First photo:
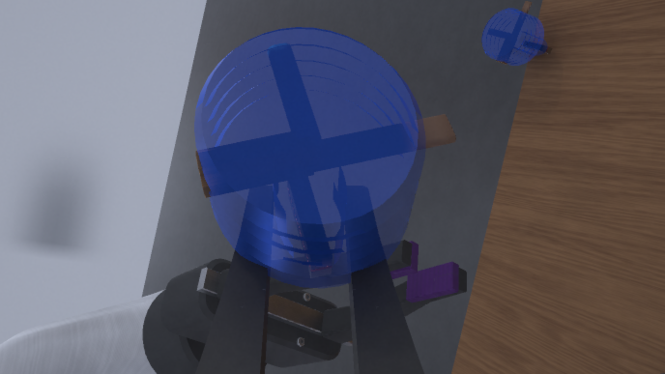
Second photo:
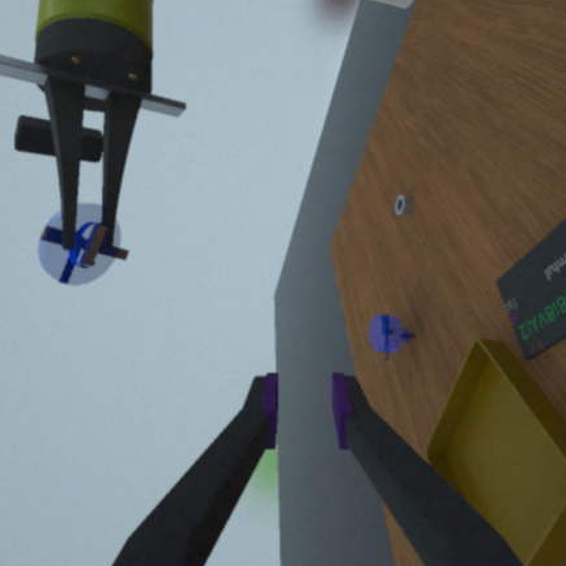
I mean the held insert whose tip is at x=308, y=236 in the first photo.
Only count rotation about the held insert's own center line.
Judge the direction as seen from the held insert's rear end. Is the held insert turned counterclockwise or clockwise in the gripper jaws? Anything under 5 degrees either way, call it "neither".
Counterclockwise
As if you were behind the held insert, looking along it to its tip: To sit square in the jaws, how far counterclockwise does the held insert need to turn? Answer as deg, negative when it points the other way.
-14
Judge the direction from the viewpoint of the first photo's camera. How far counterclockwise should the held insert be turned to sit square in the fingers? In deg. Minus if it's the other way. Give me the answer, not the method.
-14
